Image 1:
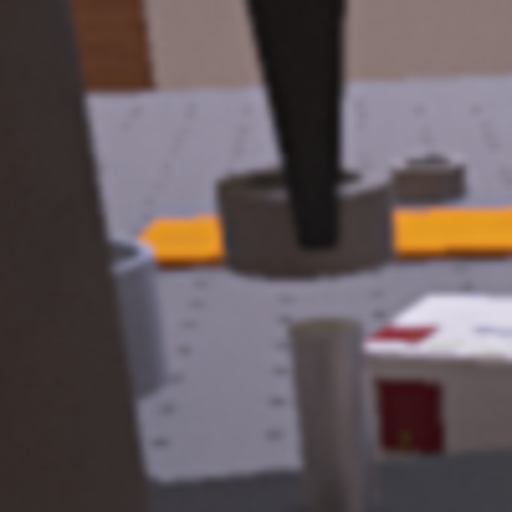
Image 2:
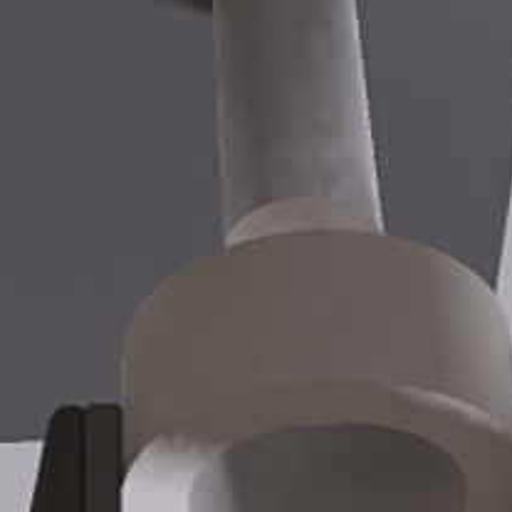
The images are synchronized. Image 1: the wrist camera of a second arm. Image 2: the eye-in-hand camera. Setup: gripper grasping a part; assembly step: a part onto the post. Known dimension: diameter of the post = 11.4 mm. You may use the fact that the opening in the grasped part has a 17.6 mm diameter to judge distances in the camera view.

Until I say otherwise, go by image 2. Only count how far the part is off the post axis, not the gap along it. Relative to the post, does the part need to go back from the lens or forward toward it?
Back from the lens, 1.1 mm.
